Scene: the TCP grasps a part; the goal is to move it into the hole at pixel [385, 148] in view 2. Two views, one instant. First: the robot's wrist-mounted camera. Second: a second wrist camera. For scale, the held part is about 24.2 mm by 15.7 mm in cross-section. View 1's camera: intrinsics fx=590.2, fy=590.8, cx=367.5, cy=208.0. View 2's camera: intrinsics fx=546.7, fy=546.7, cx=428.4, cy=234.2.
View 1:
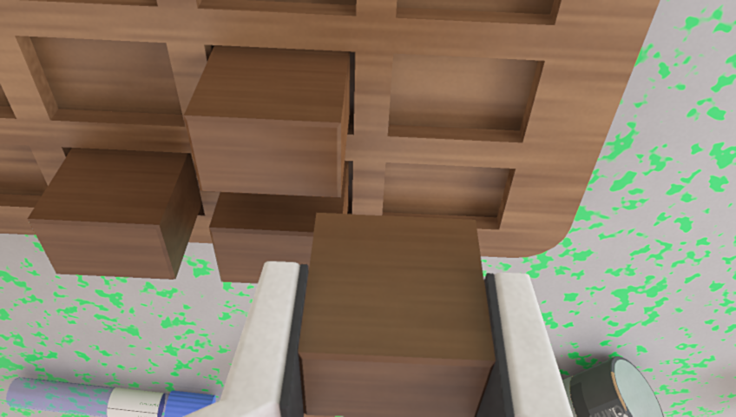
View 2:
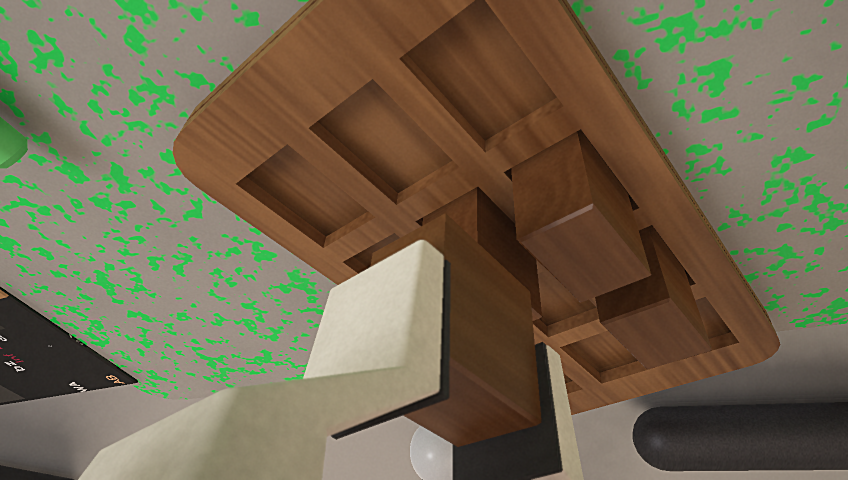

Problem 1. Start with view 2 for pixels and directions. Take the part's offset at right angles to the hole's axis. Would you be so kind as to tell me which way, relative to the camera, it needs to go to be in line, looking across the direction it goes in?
Toward the camera

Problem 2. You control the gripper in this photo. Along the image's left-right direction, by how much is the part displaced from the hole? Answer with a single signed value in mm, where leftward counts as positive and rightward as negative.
-15.1 mm

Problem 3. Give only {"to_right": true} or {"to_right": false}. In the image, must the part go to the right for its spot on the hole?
{"to_right": false}
